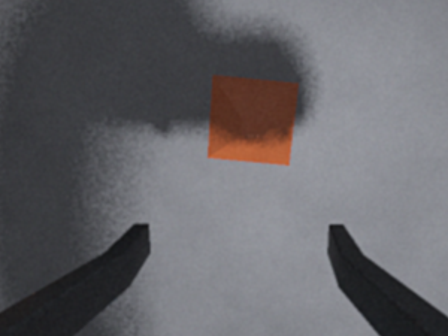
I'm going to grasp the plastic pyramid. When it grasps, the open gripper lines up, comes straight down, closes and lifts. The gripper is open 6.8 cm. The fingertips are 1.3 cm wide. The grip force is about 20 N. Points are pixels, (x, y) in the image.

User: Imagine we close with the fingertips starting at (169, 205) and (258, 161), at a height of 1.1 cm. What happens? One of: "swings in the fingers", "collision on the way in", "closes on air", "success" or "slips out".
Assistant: collision on the way in
